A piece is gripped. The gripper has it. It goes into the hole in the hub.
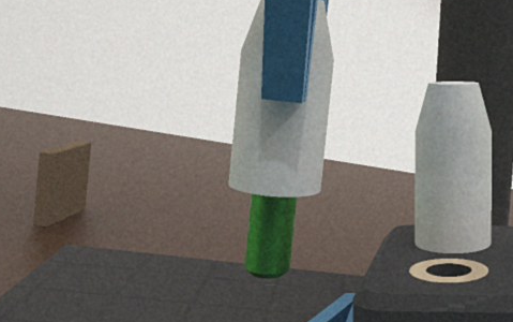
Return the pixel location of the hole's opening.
(448, 270)

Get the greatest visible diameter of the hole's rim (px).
46

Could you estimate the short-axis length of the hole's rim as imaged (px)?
14

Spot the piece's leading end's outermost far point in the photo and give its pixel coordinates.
(268, 269)

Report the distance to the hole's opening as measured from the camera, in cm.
9.7 cm

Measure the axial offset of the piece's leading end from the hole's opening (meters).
0.0004

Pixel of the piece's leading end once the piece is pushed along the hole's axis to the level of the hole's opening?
(266, 276)

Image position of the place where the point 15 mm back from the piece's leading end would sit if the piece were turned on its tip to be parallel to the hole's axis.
(263, 153)

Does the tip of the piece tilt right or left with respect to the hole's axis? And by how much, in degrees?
7 degrees left

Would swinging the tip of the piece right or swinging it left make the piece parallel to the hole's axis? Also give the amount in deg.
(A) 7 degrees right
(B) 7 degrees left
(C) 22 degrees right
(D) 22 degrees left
A
